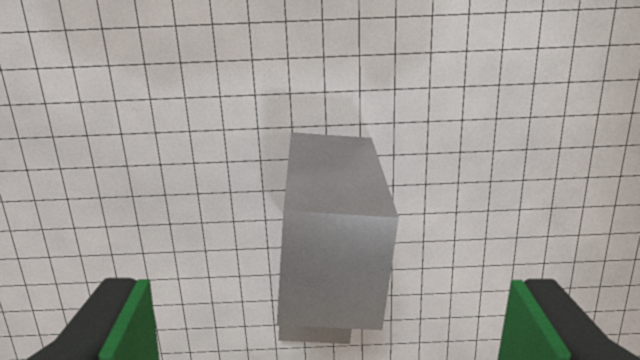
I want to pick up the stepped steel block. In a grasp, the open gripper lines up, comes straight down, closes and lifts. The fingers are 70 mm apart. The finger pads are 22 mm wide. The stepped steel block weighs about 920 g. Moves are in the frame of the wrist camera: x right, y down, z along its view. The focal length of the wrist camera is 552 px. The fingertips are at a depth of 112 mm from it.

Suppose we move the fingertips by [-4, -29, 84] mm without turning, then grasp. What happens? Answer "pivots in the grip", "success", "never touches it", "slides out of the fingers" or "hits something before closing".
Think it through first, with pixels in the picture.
Open fingertips: [216, 180] and [414, 181]
Their height above the table: 37 mm
Way in: clear.
The fingers overlap it by 37 mm from their tips.
Width at the pads: 33 mm
Once gripped, the pads press on it head-on.
Weight: about 920 g
Center of mass: [328, 230], 23 mm horizontally from the middle of where it's gripped
The pads can hold that.
Answer: success

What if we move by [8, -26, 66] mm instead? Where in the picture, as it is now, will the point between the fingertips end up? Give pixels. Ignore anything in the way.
[351, 191]

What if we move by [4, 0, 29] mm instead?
[344, 294]

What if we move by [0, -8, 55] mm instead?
[327, 249]

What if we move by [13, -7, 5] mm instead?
[392, 288]

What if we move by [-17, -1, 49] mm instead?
[269, 275]

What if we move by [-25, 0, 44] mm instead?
[240, 283]
